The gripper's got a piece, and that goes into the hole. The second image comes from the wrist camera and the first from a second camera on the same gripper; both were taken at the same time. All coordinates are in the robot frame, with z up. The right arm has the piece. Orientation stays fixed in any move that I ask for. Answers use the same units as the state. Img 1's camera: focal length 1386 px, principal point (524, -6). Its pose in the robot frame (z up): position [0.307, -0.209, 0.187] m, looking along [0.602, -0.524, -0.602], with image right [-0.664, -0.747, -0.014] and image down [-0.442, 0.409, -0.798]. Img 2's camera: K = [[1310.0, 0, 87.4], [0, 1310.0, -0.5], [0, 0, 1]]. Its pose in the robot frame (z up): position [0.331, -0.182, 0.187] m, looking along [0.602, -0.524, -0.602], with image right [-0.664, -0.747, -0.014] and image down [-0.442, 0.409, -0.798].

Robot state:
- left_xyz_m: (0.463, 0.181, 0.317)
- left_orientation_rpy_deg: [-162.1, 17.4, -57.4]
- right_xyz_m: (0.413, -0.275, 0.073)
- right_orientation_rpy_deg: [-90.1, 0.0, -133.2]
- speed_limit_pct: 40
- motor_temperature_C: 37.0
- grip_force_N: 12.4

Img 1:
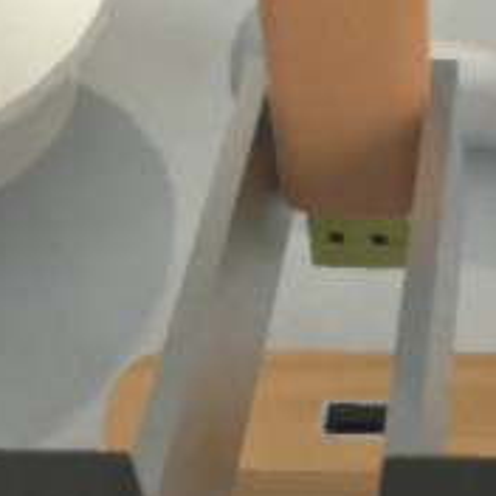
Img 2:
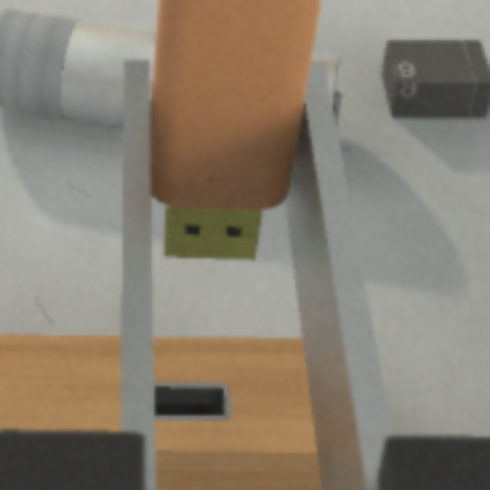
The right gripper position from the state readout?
(0.413, -0.275, 0.073)
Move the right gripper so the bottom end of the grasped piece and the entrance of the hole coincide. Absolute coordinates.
(0.416, -0.275, 0.037)
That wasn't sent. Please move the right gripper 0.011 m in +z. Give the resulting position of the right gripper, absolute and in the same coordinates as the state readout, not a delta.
(0.413, -0.275, 0.084)
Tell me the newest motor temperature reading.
37.0 C
